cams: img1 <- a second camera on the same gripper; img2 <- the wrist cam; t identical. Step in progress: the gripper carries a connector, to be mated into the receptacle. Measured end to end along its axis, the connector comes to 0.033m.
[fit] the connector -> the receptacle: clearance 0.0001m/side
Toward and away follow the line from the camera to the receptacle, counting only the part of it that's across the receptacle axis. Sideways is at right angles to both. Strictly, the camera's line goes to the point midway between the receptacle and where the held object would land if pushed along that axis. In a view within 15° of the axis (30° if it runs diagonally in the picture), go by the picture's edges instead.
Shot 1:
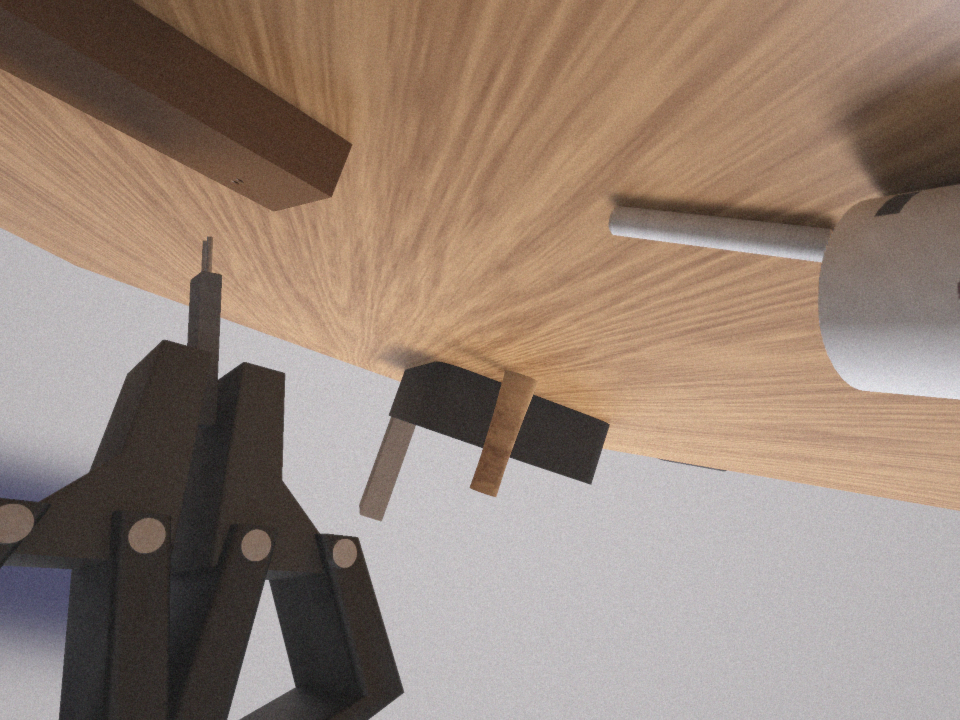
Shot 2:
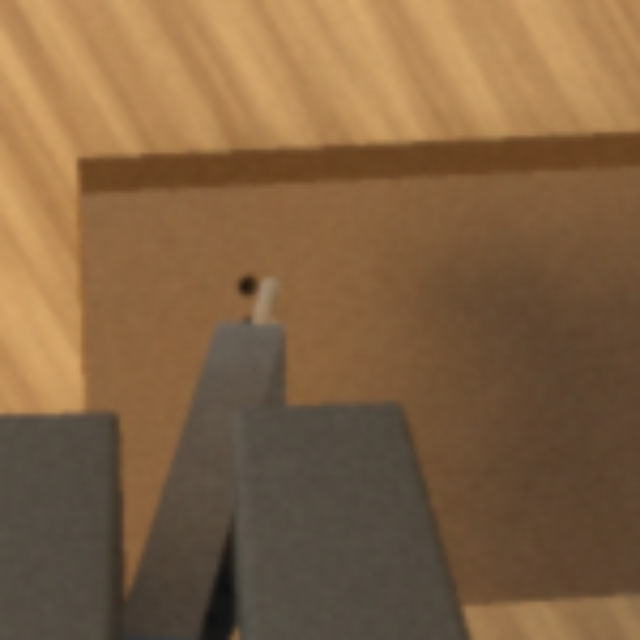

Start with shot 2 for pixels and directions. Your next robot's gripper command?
Tilt the connector's back end 19° to the right and 8° toward the viewer, pivoting on its tip. Move the connector 1.2 mm to the left and 3.0 mm away from the viewer. Then push it straight in.
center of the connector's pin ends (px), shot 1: (207, 239)
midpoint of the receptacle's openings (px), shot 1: (237, 181)
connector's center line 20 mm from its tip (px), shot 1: (202, 349)
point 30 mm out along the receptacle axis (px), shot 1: (171, 339)
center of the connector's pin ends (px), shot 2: (272, 306)
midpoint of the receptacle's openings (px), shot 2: (250, 307)
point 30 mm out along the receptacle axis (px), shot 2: (315, 480)
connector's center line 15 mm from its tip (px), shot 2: (228, 458)
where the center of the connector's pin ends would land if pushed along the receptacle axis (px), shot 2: (251, 254)
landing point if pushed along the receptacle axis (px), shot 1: (231, 183)
